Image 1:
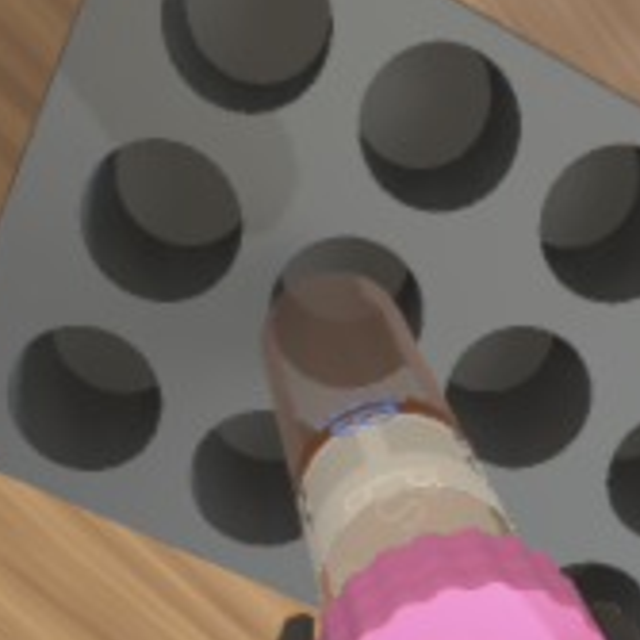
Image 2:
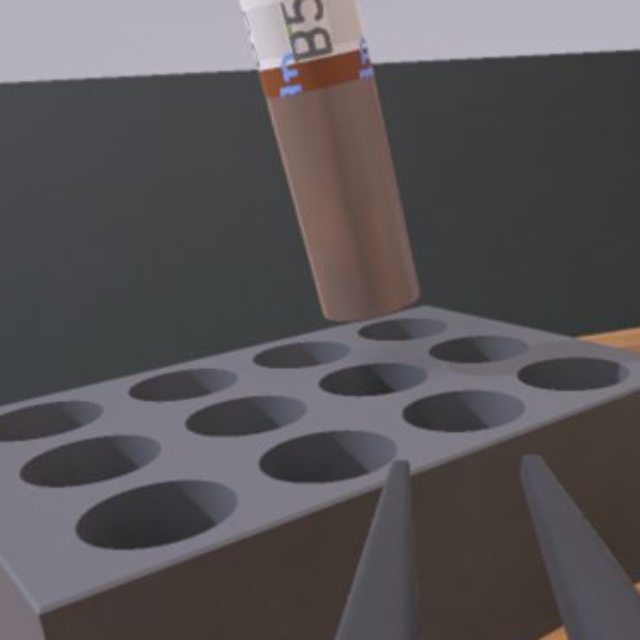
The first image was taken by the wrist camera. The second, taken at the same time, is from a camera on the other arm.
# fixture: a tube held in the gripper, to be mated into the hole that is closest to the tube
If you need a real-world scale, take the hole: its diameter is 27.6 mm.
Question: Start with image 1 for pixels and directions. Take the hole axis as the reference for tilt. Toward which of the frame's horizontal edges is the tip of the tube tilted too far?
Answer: Toward the top edge
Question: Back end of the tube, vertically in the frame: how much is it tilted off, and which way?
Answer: 5.0°, down
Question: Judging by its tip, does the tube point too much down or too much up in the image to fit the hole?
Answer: up
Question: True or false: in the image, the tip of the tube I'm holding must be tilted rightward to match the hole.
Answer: True
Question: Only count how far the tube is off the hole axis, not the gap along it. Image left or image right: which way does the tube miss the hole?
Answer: Image left
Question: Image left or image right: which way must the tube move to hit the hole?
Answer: Image right
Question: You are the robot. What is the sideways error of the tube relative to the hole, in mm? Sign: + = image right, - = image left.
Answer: -2.7 mm
